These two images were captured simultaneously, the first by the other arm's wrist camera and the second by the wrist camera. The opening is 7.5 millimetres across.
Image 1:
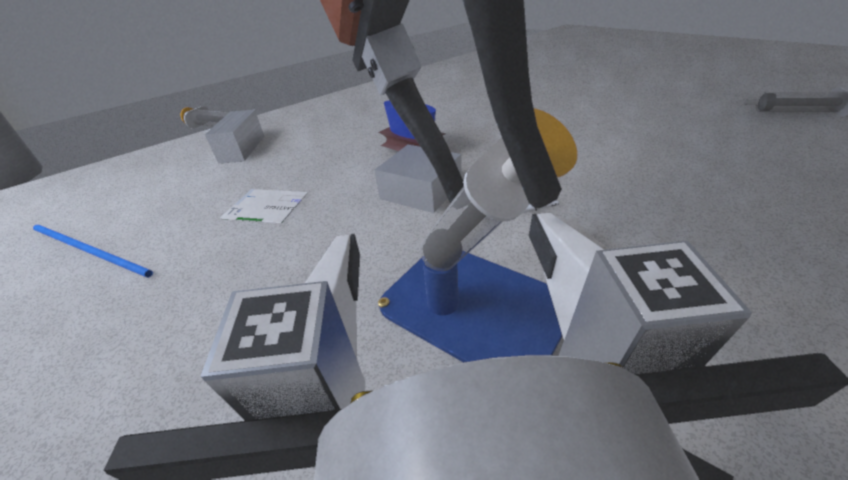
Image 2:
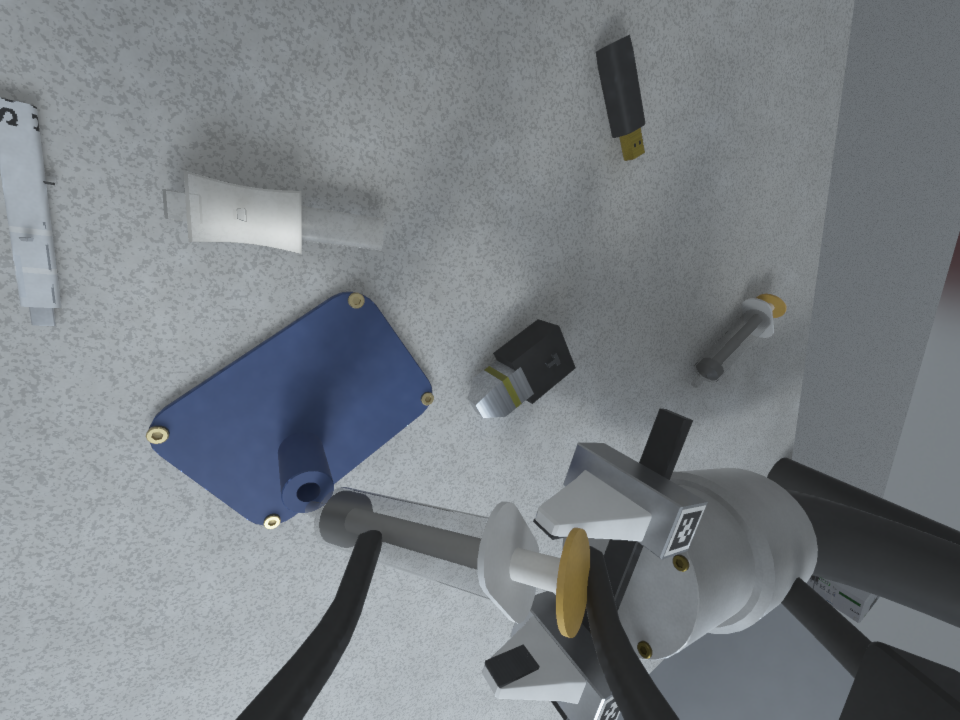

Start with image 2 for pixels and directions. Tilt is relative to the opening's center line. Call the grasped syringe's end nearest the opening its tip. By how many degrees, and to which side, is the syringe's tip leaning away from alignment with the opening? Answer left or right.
33 degrees, left
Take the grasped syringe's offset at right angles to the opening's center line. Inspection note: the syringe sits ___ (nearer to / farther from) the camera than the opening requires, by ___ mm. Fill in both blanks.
Farther from, 5.5 mm
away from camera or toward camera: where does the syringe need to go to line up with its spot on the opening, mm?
toward camera, 5.5 mm
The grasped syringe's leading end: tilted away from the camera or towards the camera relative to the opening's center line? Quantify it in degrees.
Away, 11 deg
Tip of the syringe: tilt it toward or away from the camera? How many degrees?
Toward, 11°
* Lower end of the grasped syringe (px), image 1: [429, 262]
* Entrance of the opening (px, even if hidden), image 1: [440, 261]
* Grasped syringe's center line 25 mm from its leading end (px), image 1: [448, 241]
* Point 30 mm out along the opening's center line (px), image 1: [436, 209]
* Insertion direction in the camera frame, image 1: [0.08, 0.78, 0.62]
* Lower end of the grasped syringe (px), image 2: [311, 508]
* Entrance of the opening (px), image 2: [308, 492]
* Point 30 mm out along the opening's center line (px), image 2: [320, 554]
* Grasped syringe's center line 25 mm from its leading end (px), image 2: [364, 522]
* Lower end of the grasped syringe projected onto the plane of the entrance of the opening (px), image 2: [310, 505]
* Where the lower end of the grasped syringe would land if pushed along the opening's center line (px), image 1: [429, 265]
